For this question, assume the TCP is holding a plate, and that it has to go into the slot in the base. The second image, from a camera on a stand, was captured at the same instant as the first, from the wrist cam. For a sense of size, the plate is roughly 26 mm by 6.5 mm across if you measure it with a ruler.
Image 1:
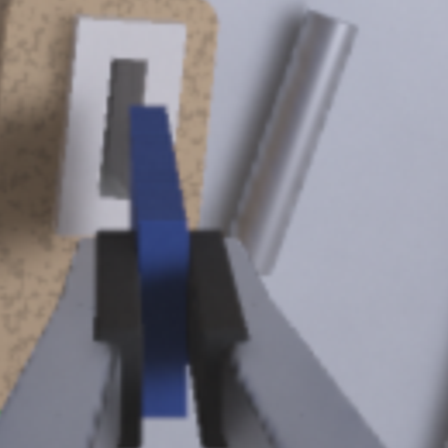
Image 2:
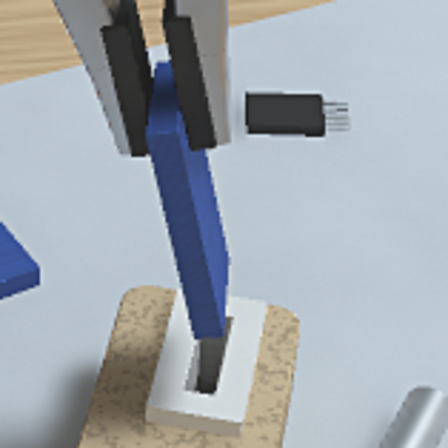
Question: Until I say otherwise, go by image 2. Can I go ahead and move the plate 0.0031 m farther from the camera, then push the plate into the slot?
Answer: Not yet. Swing the plate's rear end 13 degrees right, pivoting on its leading end. Twist it 6 degrees clockwise, as seen from its rear end. Then make that move, and slide it straight in.
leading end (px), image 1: (147, 178)
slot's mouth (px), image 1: (122, 129)
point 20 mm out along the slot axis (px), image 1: (150, 162)
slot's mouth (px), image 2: (208, 352)
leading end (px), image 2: (212, 299)
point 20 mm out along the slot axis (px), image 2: (214, 287)
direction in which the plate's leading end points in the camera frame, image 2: [0.26, 0.77, 0.58]
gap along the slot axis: 0.0193 m
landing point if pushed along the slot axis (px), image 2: (206, 361)
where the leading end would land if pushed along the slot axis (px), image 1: (121, 145)
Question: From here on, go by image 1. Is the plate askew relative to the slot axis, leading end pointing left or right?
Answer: right
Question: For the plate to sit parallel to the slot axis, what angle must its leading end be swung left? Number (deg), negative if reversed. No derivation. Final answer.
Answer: 13
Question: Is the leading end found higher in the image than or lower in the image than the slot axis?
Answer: lower
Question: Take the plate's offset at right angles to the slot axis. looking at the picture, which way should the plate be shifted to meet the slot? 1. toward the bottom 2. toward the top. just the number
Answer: 2
